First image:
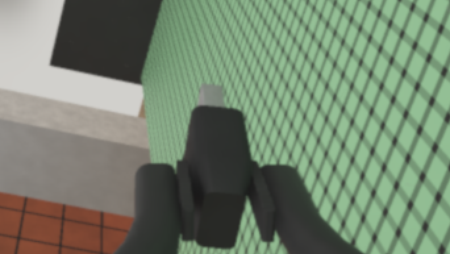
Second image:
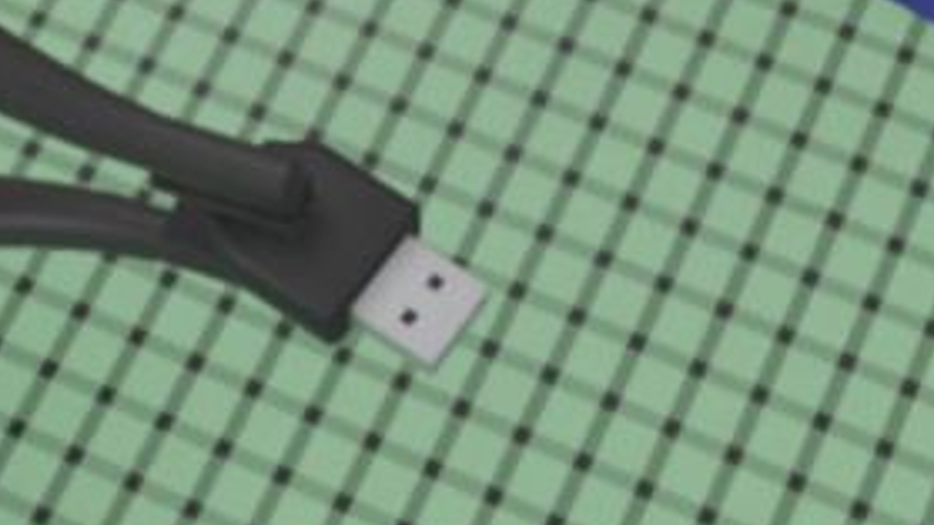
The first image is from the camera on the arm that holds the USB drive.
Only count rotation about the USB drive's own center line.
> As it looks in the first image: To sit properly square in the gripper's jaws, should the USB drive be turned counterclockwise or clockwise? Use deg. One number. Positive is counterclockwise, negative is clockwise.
6

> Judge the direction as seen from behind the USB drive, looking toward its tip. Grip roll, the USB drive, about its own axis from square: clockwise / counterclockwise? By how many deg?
Clockwise, 6°

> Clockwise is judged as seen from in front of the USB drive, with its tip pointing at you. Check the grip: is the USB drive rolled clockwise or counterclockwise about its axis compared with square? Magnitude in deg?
Counterclockwise, 6°

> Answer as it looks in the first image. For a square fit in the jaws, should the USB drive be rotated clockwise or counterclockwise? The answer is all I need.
Counterclockwise
